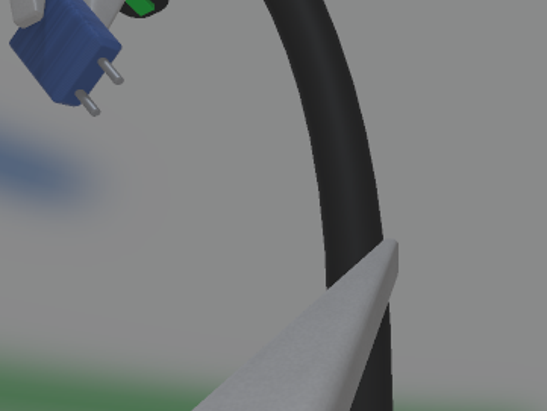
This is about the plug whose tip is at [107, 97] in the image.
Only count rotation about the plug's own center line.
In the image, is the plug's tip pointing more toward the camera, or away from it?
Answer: toward
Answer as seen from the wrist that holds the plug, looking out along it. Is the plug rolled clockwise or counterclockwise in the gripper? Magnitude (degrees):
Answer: 17 degrees clockwise
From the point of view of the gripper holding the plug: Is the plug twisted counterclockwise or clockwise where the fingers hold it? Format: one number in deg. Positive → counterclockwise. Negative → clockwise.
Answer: -17
